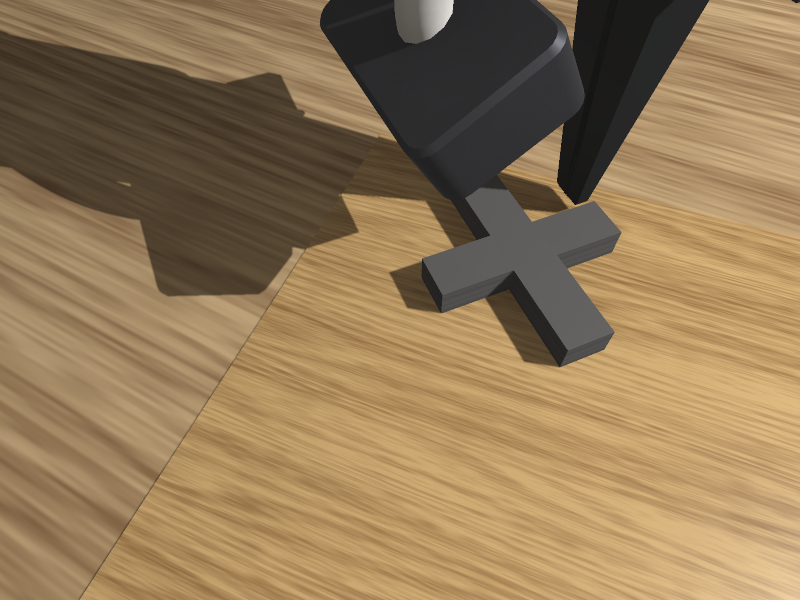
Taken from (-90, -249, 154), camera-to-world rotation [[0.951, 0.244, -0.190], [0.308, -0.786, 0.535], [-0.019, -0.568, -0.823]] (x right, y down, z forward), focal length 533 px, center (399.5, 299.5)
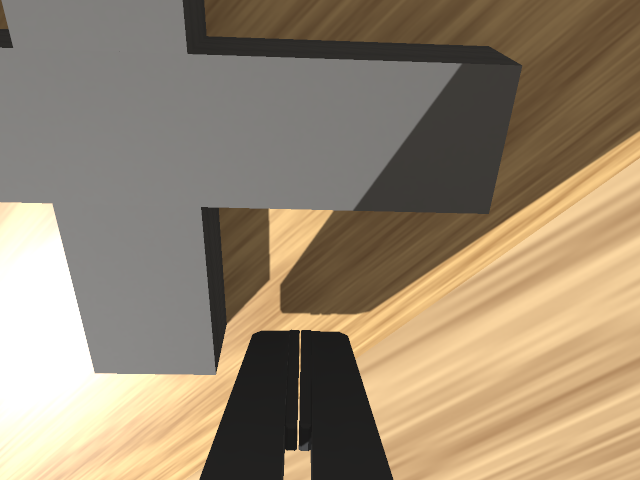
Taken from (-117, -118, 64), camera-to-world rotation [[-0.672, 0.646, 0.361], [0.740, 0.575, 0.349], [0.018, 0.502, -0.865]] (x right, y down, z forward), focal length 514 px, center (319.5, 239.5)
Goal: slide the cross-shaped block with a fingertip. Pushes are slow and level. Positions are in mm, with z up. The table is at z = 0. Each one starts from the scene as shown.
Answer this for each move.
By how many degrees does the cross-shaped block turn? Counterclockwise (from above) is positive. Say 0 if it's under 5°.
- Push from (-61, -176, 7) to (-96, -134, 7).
-11
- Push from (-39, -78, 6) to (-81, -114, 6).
0
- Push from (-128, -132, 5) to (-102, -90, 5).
-26
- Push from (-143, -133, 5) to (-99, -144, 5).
28
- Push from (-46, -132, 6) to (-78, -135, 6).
-13
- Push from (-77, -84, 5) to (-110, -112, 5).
25
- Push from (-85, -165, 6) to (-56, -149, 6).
21
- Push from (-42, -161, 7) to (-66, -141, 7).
0
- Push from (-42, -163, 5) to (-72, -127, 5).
8
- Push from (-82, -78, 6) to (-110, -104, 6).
19
